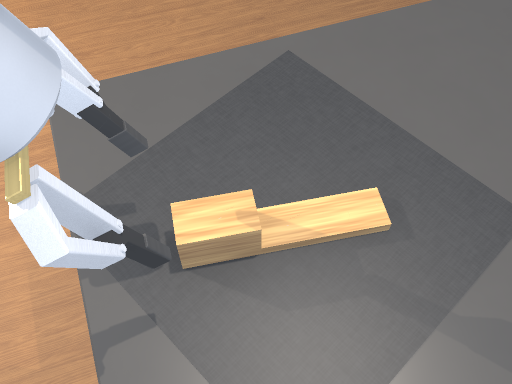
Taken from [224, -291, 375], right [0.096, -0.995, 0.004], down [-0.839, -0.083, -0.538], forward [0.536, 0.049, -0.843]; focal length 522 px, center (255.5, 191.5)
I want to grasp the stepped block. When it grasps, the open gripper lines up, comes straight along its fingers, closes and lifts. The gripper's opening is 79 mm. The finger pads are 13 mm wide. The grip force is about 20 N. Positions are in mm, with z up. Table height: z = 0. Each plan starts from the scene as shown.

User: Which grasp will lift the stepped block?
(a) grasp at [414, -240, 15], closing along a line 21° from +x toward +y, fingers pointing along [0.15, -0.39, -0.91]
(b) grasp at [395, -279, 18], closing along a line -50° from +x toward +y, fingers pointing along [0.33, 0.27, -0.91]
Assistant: (a)

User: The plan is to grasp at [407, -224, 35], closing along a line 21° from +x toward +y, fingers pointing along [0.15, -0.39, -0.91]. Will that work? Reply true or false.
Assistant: true

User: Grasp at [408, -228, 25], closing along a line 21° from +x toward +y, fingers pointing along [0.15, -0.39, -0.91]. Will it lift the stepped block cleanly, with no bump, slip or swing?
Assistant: Yes
